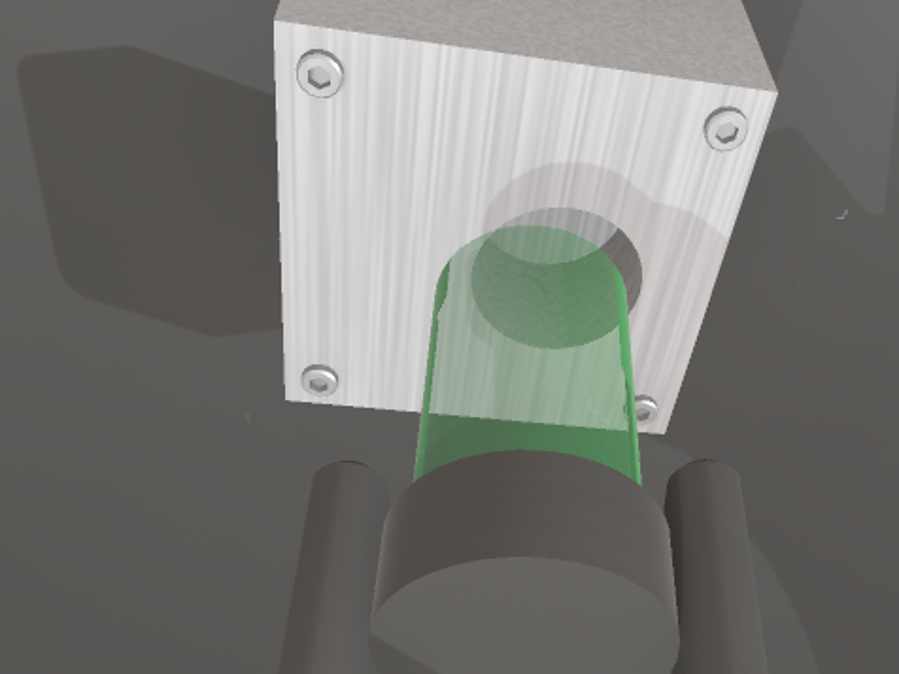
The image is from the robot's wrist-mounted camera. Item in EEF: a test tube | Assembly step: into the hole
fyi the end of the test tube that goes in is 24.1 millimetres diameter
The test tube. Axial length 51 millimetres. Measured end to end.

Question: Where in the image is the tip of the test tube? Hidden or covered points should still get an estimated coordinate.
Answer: [531, 301]
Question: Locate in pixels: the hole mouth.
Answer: [556, 282]
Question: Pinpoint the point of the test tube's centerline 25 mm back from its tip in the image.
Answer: [528, 445]
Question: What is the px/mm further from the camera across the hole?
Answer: 5.6
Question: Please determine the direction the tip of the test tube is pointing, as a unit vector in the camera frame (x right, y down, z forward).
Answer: [-0.01, -0.75, 0.66]
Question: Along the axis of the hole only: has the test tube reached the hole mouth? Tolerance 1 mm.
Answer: no
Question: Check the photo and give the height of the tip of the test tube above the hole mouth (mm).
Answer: 19.5 mm
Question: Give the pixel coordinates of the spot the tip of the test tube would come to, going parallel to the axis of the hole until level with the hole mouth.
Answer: [527, 215]
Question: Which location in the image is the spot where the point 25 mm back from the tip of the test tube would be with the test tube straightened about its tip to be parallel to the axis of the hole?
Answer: [537, 440]
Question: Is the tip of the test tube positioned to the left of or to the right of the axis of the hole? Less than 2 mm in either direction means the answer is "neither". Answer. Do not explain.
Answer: left
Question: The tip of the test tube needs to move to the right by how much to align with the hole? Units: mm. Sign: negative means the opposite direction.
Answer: 3.6
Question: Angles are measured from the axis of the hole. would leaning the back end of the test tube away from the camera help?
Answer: no
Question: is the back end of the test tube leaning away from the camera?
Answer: yes
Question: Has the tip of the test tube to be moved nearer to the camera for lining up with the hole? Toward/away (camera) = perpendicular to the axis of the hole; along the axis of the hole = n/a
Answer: no
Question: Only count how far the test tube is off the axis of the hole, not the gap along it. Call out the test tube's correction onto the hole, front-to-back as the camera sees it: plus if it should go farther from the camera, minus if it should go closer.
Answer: +11.6 mm
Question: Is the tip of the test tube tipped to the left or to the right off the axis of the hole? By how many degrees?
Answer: right, 2°
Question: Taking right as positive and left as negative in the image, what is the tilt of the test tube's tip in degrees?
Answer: 2°
